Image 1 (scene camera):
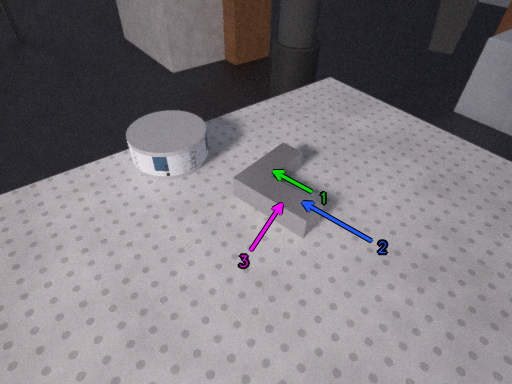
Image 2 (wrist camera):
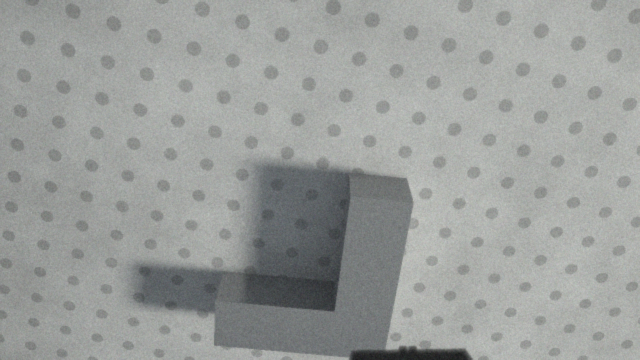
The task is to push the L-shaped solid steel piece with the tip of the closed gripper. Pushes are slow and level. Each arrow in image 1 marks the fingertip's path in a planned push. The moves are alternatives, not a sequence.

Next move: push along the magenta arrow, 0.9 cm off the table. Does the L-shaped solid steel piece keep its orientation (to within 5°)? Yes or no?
No

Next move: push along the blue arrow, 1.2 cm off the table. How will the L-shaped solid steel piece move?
It slides along with almost no turn.
